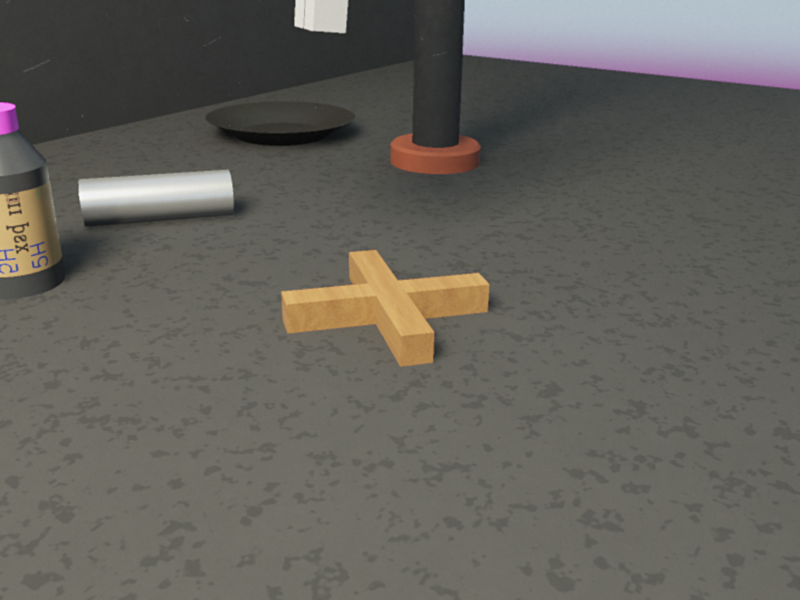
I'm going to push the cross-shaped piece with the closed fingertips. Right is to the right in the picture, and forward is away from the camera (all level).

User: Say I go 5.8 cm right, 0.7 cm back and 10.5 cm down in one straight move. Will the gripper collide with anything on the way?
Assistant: No
